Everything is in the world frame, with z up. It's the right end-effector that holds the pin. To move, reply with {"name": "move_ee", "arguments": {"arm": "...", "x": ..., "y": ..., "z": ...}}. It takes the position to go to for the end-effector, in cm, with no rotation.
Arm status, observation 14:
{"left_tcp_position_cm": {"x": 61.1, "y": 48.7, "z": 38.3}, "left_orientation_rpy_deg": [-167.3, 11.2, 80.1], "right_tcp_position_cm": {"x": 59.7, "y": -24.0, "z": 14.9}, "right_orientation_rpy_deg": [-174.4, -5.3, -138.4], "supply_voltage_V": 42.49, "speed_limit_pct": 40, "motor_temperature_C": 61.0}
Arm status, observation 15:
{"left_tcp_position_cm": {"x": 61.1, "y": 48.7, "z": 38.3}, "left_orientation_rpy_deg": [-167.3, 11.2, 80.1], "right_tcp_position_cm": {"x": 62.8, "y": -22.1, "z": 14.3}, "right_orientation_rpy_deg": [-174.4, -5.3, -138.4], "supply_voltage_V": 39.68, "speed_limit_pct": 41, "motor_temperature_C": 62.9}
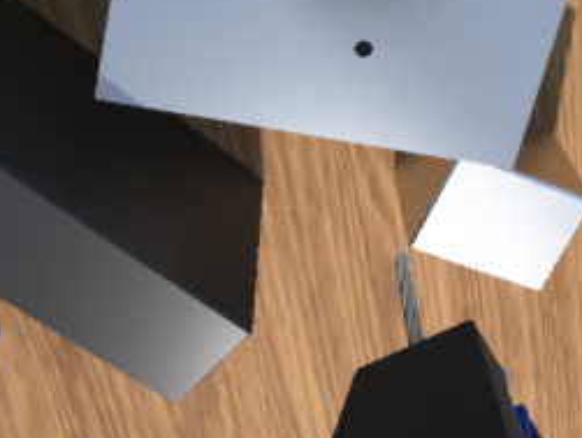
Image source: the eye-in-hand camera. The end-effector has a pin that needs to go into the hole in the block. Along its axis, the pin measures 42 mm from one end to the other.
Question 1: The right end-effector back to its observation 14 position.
{"name": "move_ee", "arguments": {"arm": "right", "x": 59.7, "y": -24.0, "z": 14.9}}
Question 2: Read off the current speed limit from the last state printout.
41%
